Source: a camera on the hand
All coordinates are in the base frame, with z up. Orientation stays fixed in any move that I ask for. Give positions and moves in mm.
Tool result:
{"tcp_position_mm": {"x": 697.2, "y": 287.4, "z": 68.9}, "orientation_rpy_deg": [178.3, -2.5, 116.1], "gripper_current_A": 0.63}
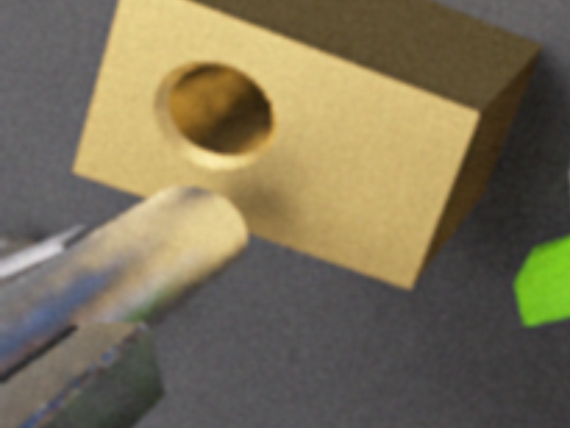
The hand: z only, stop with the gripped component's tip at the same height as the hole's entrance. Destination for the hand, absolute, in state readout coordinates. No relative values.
{"x": 697.2, "y": 287.4, "z": 62.2}
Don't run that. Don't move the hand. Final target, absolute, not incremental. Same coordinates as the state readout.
{"x": 697.2, "y": 287.4, "z": 68.9}
